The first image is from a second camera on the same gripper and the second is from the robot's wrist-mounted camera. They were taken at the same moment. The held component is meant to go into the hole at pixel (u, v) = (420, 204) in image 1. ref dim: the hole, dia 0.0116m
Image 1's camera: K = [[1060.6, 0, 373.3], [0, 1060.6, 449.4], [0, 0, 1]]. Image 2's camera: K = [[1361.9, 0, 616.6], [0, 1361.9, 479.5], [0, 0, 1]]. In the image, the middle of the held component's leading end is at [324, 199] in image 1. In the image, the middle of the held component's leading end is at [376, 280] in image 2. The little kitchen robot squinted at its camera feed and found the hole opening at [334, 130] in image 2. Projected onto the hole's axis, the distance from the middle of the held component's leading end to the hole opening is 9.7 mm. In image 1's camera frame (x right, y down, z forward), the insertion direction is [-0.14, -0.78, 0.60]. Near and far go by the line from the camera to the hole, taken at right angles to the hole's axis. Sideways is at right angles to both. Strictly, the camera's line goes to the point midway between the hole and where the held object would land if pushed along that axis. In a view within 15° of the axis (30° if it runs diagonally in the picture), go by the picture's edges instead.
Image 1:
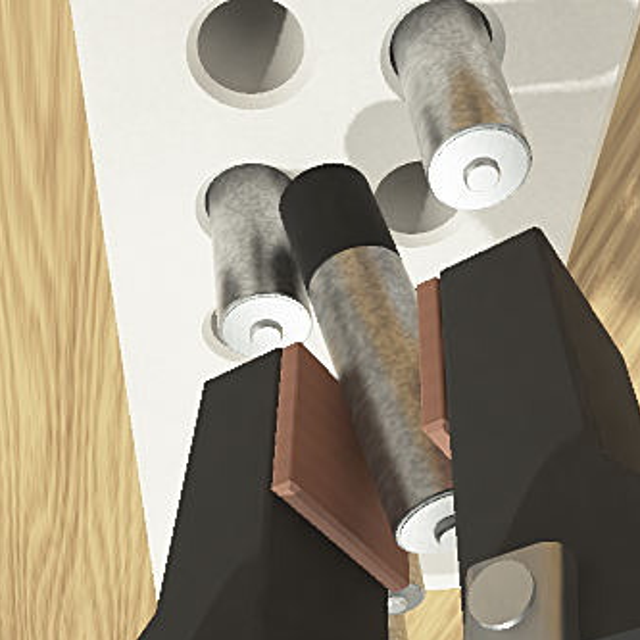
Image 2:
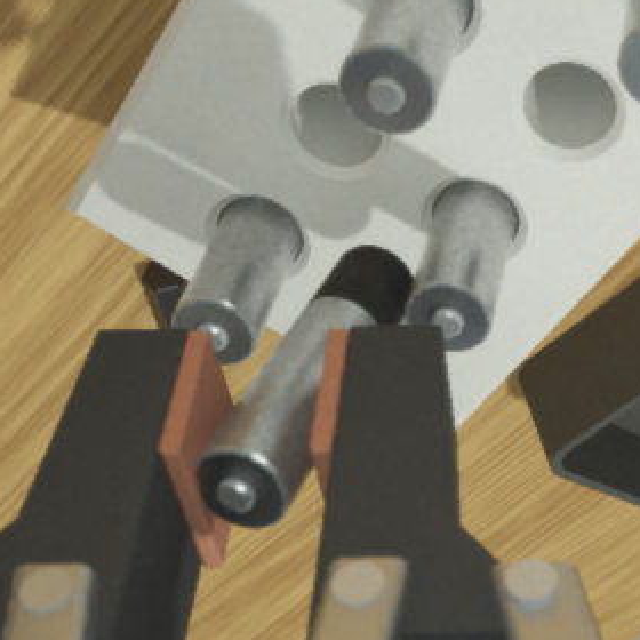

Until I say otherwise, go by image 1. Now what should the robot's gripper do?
Tilt the held component's rear end 8° left and 3° toward the camera, pivoting on its tip. Move the held component 10.9 mm right and 12.1 mm away from the camera. Then push it straight in.
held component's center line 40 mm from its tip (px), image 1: [437, 487]
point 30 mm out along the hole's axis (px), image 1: [465, 383]
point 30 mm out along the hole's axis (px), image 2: [272, 270]
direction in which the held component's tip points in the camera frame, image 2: [0.18, -0.60, 0.78]
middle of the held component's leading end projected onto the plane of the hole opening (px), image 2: [391, 237]
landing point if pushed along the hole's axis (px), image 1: [314, 146]

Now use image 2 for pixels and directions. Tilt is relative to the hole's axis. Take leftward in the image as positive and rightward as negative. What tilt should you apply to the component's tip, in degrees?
8°

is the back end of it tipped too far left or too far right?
left
